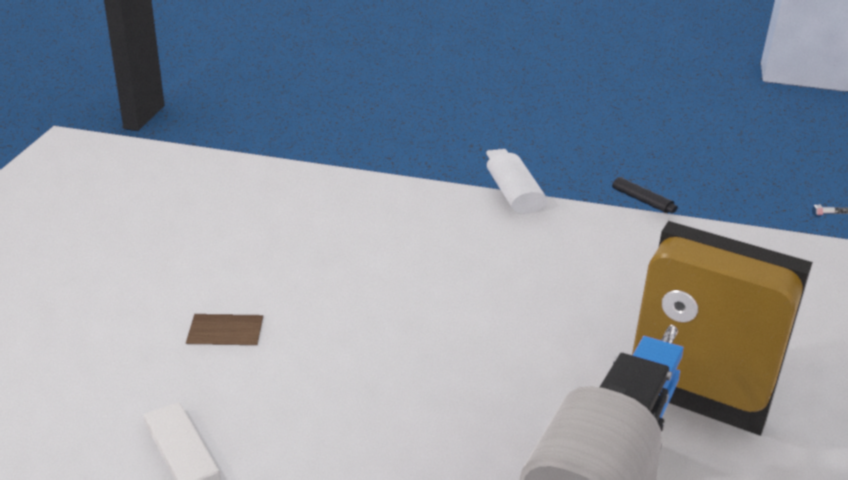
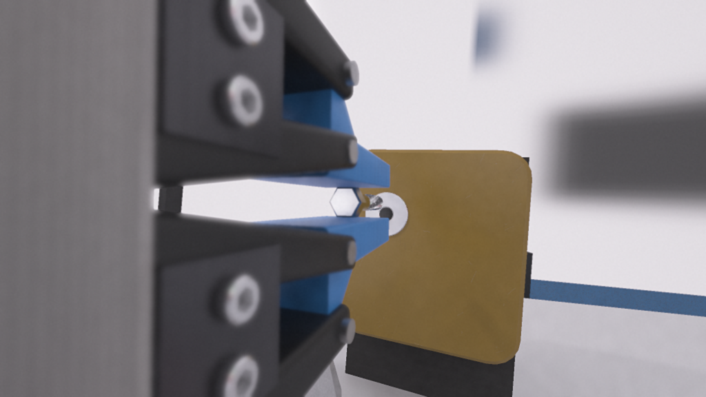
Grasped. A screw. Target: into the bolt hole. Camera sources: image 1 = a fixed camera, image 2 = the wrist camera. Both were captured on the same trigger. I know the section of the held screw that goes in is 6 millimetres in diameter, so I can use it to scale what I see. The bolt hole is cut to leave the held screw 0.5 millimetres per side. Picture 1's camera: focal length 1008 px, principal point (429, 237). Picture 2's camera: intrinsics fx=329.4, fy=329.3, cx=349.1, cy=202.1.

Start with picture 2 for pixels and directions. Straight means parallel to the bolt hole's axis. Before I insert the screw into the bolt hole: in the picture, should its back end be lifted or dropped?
Lifted
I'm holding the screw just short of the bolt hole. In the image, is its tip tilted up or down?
Up
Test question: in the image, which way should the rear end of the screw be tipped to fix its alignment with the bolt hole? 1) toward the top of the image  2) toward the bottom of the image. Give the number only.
1
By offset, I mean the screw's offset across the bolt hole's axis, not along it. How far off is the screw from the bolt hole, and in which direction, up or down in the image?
4.9 mm up
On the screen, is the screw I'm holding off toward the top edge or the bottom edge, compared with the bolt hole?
top
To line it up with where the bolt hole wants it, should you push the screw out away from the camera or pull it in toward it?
Push out
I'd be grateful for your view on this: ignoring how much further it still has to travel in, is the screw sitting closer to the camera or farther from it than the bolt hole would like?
closer
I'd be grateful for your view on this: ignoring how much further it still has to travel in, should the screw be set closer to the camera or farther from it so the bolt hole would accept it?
farther
